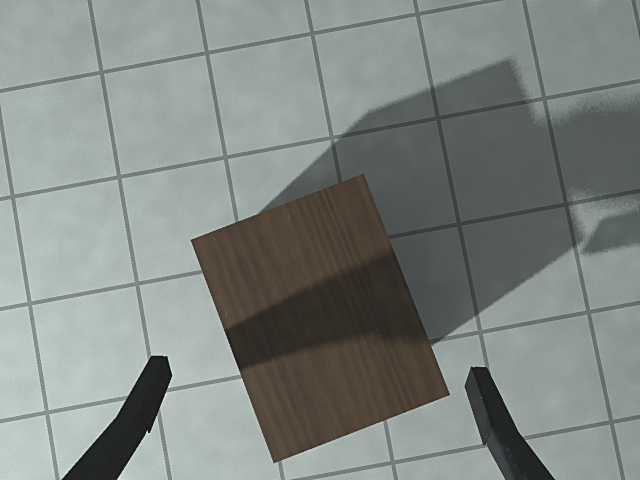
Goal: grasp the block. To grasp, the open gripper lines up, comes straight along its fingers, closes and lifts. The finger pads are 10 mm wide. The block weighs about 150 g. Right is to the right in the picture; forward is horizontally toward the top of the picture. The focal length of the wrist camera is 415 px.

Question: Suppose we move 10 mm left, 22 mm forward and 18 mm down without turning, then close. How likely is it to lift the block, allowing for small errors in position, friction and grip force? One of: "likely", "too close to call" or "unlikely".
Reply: too close to call

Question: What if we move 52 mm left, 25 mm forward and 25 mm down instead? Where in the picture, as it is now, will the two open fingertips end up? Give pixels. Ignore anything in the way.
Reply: [65, 287] and [316, 296]

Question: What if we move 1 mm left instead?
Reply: [167, 365] and [464, 376]
